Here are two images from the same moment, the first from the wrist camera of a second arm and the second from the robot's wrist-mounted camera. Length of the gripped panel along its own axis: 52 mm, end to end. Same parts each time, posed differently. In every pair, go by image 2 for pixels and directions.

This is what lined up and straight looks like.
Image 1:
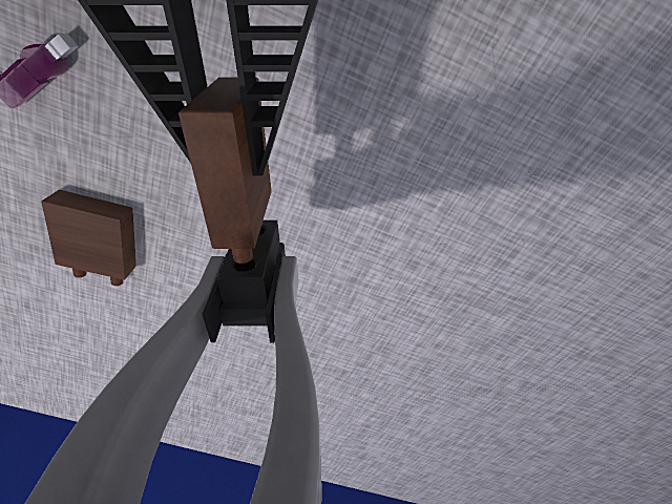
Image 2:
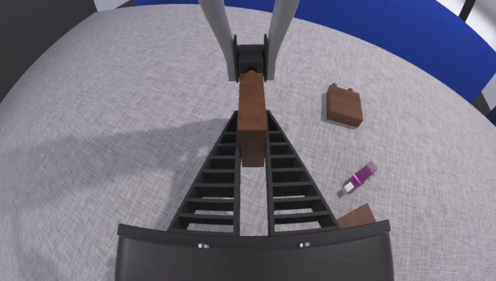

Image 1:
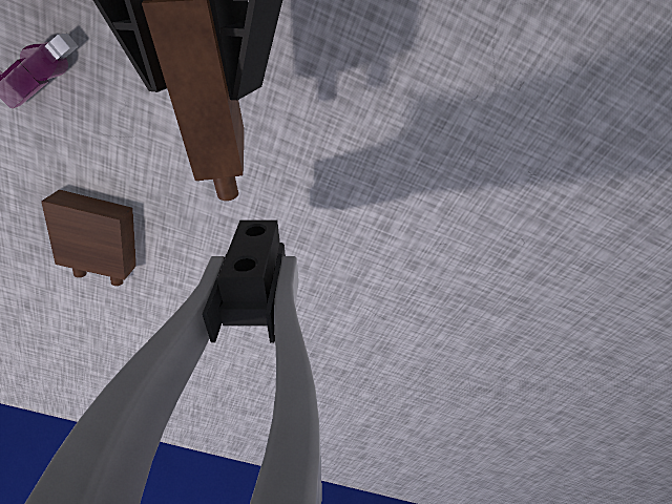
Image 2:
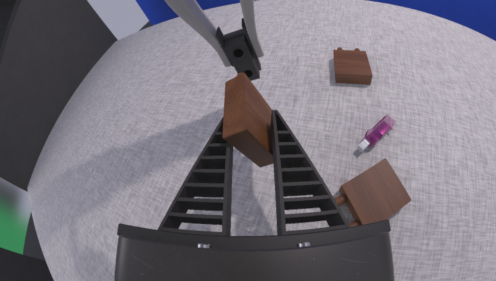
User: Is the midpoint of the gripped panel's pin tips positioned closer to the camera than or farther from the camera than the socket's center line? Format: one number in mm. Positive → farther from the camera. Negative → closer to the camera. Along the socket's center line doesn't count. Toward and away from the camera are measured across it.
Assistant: +1.1
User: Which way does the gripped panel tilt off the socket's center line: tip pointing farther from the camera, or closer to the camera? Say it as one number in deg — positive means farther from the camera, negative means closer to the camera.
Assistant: +2
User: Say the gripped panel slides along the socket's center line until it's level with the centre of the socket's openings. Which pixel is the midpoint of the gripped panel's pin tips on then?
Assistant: (249, 65)
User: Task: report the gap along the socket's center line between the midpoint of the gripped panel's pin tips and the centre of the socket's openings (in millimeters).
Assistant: 24.9
